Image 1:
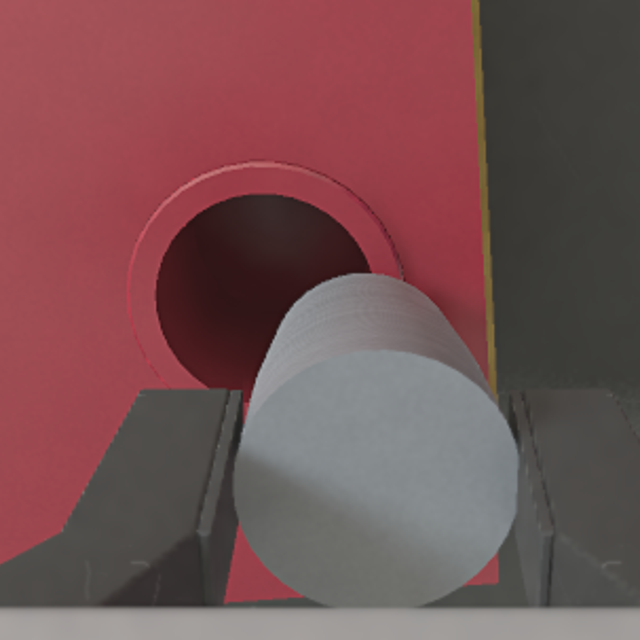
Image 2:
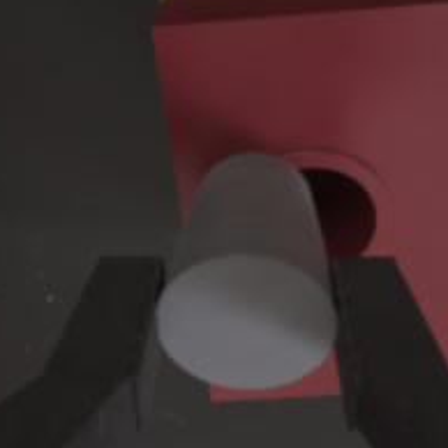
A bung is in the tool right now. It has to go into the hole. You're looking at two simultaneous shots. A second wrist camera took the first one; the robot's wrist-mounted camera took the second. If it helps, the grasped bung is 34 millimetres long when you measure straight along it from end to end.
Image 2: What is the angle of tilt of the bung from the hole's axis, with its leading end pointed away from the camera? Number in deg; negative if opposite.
-1
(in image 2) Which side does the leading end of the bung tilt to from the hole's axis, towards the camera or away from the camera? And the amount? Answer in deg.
towards, 1°
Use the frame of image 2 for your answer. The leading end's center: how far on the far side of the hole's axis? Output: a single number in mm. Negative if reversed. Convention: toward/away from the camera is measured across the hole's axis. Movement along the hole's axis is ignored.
-8
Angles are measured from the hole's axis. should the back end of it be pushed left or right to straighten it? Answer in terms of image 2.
right
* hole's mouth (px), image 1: (266, 302)
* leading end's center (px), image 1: (364, 362)
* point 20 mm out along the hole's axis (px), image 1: (251, 364)
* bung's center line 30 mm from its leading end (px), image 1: (375, 468)
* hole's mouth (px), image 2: (311, 225)
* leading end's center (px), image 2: (254, 203)
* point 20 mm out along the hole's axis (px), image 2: (320, 288)
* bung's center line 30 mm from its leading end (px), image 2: (247, 308)
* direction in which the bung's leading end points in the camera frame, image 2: [0.04, -0.58, 0.81]
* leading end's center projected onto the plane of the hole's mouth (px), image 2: (254, 196)
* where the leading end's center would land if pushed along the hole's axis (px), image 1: (364, 355)
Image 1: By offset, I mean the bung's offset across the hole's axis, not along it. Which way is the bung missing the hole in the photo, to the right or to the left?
It's missing it to the right.
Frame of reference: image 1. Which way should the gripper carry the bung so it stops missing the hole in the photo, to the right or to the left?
It should carry it to the left.
